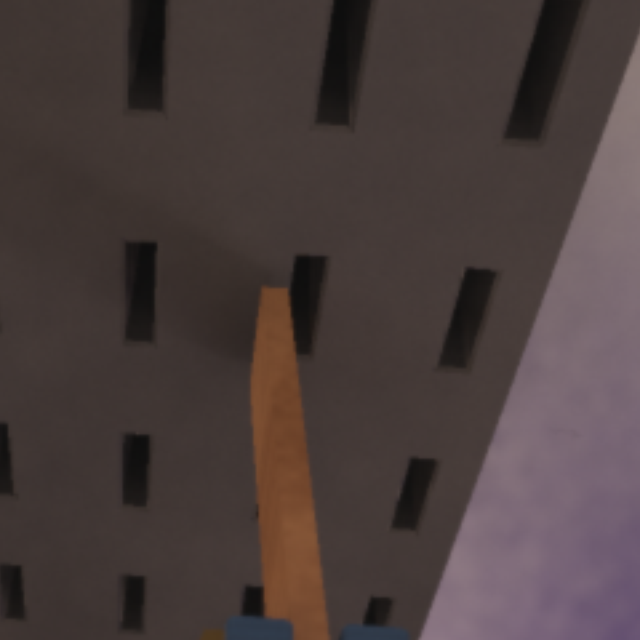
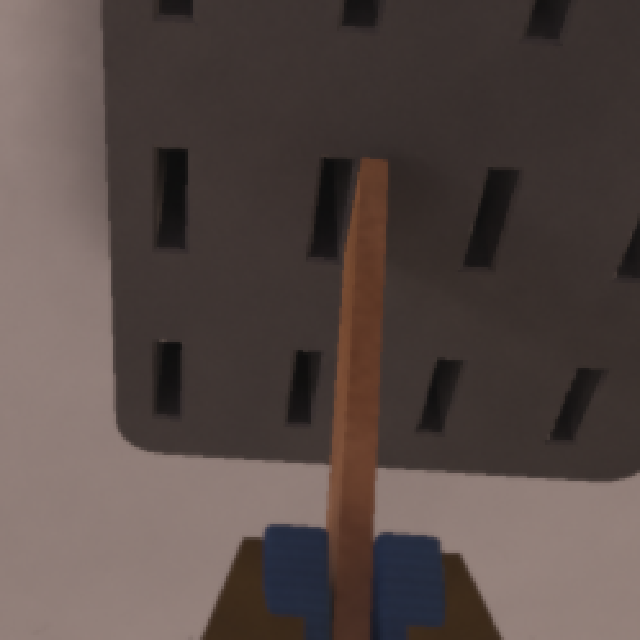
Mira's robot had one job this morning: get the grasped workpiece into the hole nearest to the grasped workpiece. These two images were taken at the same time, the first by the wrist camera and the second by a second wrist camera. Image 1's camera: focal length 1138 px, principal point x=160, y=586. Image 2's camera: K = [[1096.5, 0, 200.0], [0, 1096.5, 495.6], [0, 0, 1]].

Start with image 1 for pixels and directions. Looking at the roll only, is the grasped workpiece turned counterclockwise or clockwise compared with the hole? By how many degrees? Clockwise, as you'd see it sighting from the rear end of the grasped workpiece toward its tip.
0 degrees
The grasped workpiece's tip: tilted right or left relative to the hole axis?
Left
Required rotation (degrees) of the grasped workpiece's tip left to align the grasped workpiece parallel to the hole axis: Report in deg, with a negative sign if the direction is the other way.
-4
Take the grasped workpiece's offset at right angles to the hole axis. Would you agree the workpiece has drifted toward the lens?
No
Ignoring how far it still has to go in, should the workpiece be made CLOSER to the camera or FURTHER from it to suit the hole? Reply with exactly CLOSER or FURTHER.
CLOSER
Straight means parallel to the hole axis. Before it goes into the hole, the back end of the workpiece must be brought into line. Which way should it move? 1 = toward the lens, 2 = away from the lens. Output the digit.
2
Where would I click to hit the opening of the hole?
x=302, y=309
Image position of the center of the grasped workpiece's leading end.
x=268, y=337
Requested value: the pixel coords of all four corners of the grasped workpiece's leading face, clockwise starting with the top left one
x=261, y=286, x=287, y=287, x=274, y=385, x=249, y=384
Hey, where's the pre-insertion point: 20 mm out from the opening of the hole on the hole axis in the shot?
x=301, y=406
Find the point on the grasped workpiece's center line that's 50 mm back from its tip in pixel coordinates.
x=291, y=595
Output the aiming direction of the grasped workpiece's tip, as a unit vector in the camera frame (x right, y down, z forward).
[0.01, -0.72, 0.69]
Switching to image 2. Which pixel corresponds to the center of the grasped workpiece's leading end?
x=365, y=206
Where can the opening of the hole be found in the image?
x=331, y=212
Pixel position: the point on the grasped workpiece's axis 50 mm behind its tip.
x=349, y=499
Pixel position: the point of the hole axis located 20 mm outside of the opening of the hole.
x=334, y=303
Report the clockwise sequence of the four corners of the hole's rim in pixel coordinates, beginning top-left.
x=323, y=159, x=354, y=161, x=337, y=261, x=309, y=259
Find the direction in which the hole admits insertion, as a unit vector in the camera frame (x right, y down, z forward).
[0.05, -0.76, 0.64]
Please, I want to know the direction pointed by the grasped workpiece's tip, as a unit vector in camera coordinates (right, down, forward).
[0.12, -0.82, 0.57]
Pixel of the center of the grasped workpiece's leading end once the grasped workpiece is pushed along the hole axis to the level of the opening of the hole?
x=365, y=194
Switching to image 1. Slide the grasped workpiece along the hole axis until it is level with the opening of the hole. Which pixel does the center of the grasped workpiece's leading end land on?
x=268, y=325
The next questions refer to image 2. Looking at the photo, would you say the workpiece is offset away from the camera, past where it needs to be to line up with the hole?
No
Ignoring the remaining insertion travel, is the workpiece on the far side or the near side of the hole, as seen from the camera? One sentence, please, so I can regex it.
It is on the near side.
